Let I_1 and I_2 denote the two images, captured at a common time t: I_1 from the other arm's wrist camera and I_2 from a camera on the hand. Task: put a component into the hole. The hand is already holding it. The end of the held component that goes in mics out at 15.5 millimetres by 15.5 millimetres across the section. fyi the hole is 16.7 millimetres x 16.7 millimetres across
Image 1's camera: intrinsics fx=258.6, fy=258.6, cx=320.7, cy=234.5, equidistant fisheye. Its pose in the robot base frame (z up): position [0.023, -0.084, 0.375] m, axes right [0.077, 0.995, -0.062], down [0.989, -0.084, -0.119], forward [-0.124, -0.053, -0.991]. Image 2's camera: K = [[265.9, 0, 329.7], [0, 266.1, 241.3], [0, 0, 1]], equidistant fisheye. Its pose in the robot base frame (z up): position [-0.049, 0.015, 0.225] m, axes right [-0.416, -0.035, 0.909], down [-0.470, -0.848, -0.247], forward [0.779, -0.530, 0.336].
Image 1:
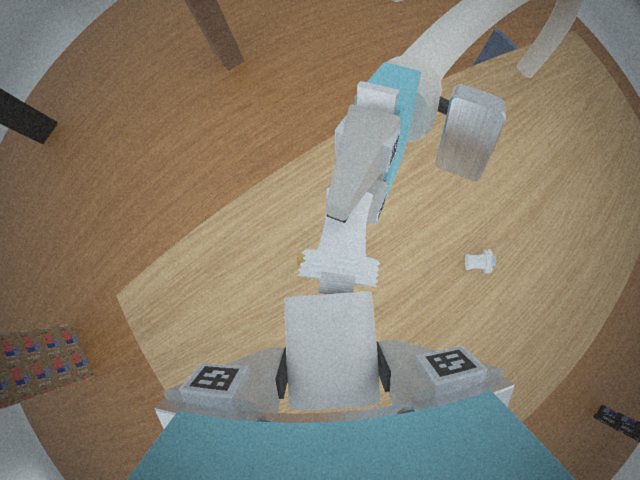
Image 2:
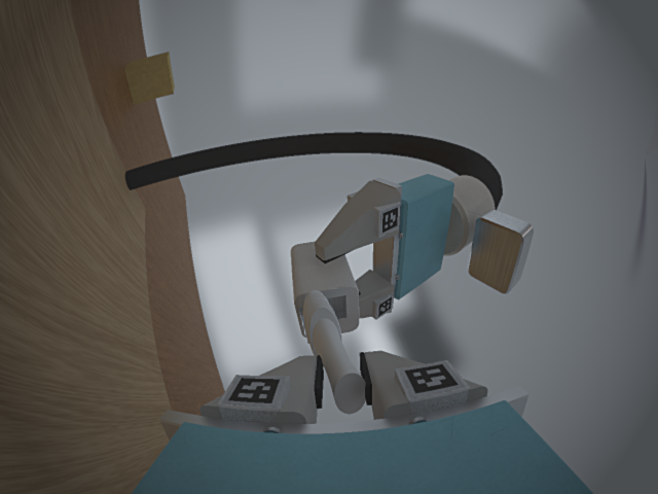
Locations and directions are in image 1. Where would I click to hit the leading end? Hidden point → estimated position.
(335, 295)
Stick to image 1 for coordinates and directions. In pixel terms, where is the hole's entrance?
(336, 298)
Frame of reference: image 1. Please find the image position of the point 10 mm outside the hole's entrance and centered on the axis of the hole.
(334, 277)
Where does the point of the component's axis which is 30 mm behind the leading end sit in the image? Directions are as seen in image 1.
(344, 234)
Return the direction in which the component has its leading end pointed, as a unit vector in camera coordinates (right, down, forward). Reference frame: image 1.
[-0.16, 0.96, -0.24]
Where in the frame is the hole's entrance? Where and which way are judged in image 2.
(330, 310)
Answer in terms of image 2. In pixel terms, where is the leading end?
(316, 316)
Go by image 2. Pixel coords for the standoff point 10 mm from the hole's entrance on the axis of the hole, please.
(333, 324)
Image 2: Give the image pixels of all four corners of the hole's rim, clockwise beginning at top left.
(312, 301), (345, 295), (346, 318), (316, 323)
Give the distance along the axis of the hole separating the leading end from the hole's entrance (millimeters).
2.7 mm
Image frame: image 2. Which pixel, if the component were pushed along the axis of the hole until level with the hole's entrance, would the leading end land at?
(315, 312)
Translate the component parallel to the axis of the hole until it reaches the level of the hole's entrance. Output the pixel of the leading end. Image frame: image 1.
(335, 301)
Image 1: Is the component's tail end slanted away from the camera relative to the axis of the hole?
no
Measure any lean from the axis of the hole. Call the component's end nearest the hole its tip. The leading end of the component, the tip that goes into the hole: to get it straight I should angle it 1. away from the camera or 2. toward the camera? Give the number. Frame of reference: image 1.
2
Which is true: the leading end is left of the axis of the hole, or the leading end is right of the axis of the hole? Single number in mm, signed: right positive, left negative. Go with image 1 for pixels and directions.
-0.4
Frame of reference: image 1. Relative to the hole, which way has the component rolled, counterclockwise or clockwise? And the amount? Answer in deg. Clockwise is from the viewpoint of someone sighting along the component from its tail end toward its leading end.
0°
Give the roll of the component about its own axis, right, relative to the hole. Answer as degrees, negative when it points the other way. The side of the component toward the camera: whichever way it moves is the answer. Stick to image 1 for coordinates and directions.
0
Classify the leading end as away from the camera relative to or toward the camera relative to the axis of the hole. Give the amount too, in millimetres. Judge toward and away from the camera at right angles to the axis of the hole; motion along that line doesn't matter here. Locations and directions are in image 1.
away, 7.5 mm
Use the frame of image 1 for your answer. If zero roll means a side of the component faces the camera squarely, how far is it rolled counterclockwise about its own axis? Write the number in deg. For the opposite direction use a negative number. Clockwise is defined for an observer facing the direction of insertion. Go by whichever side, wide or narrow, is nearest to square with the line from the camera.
0
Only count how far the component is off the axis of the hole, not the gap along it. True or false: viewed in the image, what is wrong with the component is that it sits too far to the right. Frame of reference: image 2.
False
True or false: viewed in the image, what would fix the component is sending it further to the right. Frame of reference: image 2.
True
